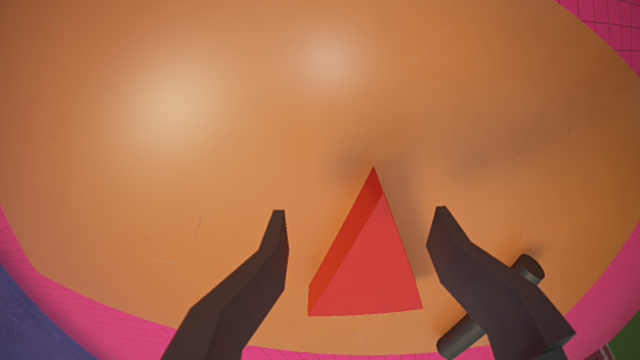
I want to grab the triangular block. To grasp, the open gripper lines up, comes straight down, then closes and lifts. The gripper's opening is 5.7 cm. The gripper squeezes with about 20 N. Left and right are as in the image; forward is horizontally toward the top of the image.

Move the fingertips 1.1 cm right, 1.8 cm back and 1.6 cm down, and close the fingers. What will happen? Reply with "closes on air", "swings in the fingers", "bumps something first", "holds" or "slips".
holds

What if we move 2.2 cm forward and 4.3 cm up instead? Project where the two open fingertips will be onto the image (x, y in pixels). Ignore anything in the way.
(261, 283) and (498, 268)

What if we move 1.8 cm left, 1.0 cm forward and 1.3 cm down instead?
(245, 189) and (384, 187)

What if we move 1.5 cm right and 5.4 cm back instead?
(325, 309) and (430, 302)

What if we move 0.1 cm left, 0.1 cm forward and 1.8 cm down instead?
(288, 202) and (416, 199)
